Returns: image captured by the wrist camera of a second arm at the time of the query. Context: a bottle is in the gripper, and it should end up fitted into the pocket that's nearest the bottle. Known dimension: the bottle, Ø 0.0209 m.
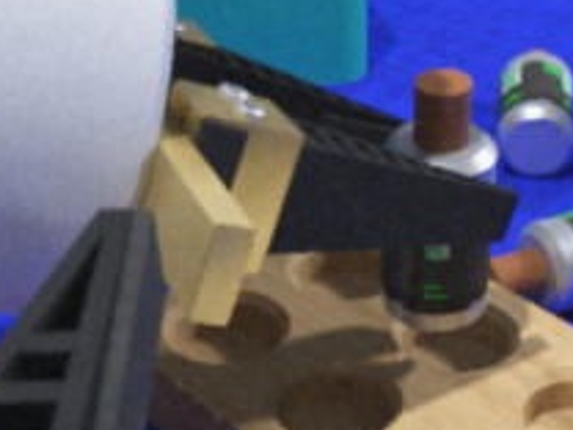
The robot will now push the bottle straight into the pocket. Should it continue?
Not yet. Tilt the bottle's upper end 3° farther from the camera, pivoting on its leading end. Shift the bottle 5 mm right and 3 mm farther from the camera. Then push it straight in.
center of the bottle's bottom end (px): x=433, y=306
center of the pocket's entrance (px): x=455, y=332
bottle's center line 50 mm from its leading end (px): x=443, y=83
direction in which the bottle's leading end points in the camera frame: [0.00, 0.84, 0.54]
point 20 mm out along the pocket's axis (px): x=460, y=248
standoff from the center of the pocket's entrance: 8 mm
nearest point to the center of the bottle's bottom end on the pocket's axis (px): x=457, y=299
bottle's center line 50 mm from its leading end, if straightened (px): x=443, y=77
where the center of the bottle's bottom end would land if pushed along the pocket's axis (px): x=432, y=339
